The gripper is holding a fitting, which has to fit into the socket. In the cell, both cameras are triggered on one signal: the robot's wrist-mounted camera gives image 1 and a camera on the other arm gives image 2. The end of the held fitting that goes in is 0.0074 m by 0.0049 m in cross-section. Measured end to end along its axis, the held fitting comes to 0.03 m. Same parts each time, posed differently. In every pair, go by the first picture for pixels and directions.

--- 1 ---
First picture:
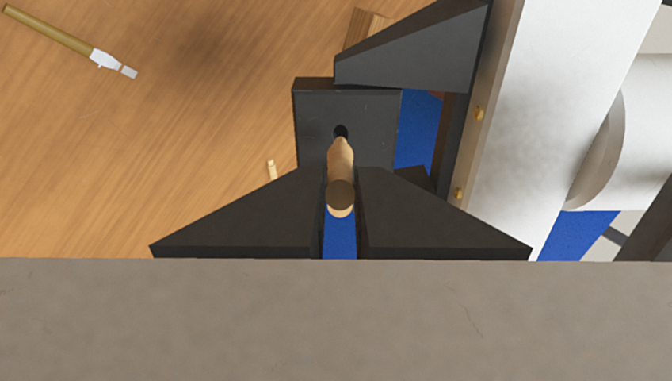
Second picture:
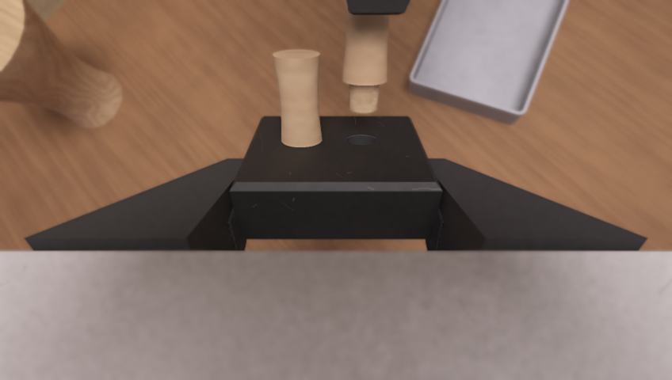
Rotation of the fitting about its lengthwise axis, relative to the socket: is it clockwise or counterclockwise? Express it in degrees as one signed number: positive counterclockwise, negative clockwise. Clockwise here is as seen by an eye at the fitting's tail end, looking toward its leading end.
0
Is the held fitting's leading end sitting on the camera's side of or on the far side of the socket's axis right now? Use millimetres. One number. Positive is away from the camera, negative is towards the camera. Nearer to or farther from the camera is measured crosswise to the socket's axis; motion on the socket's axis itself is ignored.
0.0
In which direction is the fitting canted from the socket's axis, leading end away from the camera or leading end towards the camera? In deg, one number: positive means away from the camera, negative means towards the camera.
0
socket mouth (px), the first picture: (340, 134)
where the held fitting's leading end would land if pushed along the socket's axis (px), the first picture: (340, 134)

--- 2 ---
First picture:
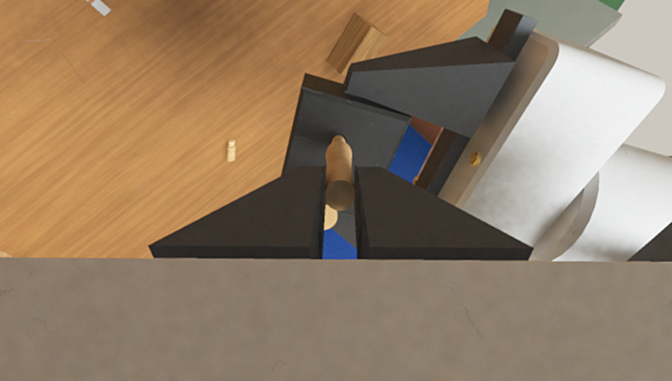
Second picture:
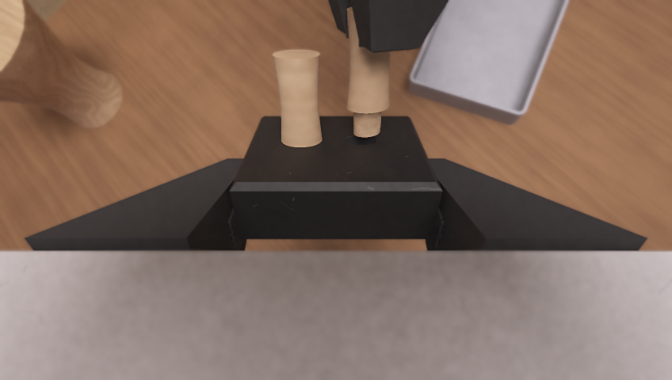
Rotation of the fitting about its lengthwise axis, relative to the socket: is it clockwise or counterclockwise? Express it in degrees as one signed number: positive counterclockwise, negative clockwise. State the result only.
+14
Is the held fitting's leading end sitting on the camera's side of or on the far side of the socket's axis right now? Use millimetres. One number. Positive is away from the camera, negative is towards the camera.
-1.3
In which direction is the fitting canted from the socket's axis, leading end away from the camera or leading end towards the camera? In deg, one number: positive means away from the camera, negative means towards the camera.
-1
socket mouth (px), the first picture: (337, 144)
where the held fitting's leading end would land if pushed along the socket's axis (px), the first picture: (338, 141)

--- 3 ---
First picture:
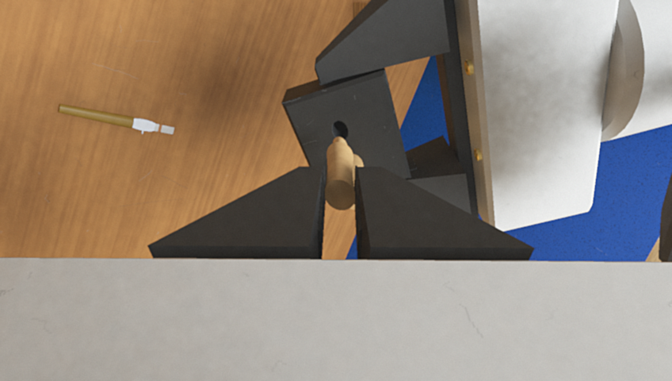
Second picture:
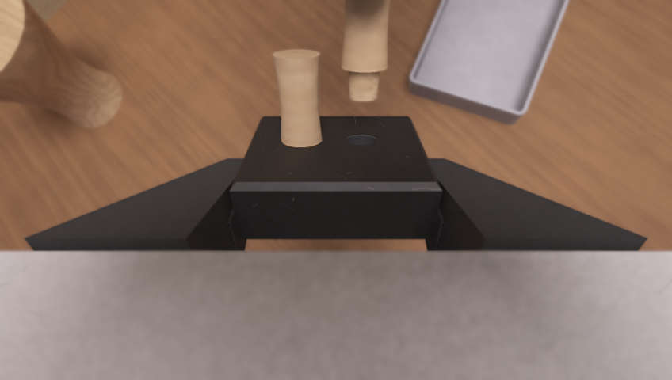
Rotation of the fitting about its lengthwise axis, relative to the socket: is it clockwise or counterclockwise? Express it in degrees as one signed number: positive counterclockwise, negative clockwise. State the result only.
0
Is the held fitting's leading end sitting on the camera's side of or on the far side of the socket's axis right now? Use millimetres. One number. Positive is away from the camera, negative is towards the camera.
+0.2
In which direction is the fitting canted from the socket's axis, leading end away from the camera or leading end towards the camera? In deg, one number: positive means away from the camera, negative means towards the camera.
0
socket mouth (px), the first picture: (340, 130)
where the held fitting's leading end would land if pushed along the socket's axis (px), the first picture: (340, 131)

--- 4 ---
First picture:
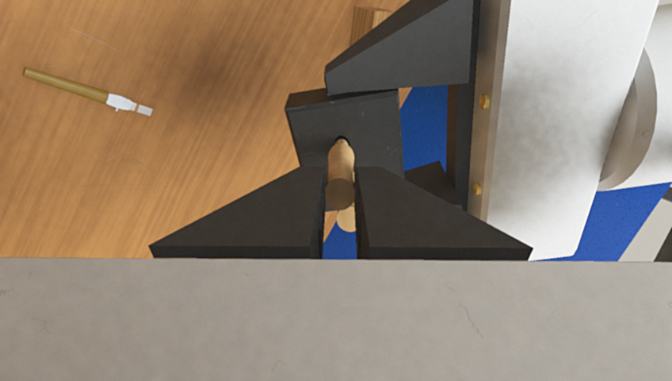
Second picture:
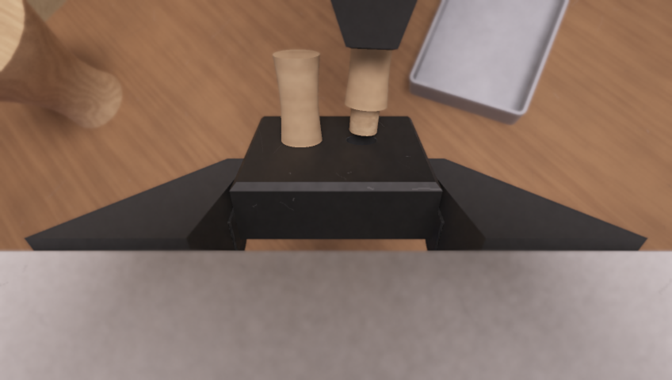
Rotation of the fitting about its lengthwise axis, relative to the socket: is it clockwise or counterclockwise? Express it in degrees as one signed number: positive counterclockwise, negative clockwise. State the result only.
-10
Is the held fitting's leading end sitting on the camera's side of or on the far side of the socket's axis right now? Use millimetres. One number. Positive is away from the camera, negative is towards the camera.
-0.2
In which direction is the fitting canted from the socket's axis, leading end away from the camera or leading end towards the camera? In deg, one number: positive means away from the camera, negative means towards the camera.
+3
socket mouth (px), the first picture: (341, 145)
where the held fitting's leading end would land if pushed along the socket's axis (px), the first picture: (341, 145)

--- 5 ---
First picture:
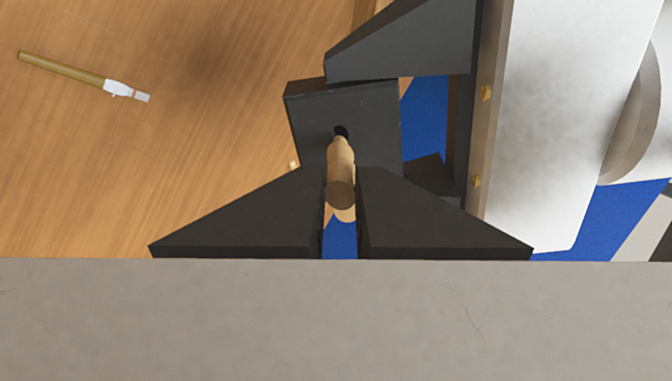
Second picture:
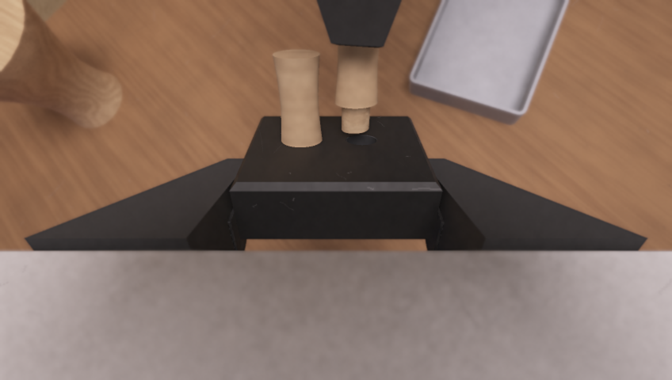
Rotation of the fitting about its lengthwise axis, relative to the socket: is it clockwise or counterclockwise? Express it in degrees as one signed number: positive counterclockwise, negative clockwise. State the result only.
+12
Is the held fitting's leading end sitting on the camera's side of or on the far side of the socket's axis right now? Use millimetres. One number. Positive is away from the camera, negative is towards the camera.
+1.8
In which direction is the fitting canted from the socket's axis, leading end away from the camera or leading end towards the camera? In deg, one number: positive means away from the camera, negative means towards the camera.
0
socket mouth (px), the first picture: (340, 135)
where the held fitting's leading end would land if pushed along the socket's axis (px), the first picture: (340, 140)

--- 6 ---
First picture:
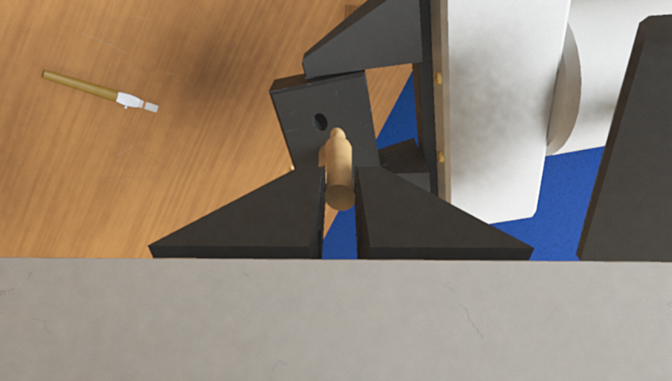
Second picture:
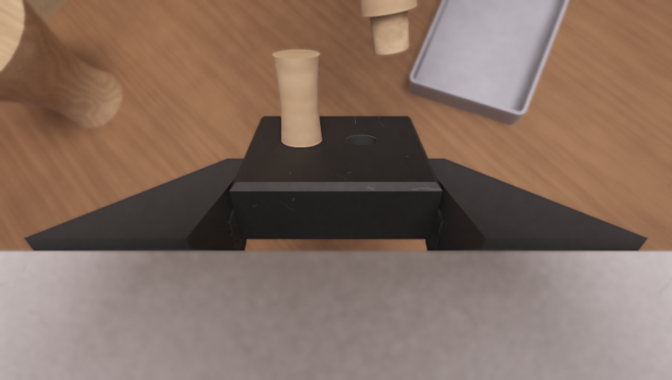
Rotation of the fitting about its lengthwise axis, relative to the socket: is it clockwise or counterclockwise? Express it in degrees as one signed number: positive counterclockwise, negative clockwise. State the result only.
+2
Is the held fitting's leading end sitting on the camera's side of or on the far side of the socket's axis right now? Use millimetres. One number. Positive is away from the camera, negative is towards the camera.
-6.7
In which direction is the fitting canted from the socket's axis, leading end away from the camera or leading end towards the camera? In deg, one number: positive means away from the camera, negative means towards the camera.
-9
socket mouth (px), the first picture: (320, 122)
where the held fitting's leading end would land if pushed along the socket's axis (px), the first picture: (338, 108)
